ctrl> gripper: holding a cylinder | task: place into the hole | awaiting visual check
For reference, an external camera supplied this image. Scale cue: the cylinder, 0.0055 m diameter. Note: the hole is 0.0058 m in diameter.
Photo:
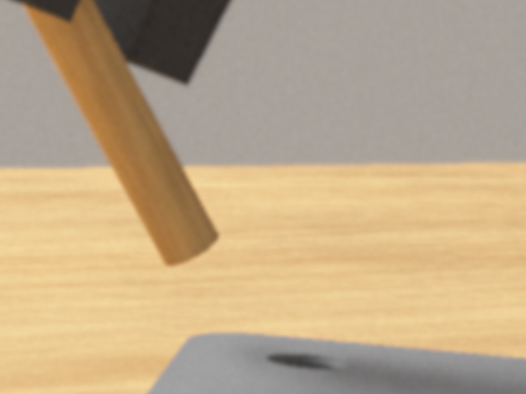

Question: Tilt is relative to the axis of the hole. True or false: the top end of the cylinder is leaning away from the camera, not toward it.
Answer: False
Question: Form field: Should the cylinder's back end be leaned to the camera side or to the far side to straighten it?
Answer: The back end should be leaned 14° to the far side.
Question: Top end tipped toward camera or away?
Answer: toward
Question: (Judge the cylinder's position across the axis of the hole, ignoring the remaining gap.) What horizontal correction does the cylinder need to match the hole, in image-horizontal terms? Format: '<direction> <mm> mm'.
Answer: right 11 mm
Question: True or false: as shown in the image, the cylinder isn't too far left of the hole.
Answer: False
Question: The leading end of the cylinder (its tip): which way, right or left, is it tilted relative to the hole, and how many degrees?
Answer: Right, 30°
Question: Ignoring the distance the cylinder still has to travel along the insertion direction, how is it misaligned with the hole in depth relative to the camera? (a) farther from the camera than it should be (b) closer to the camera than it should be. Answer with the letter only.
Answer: a
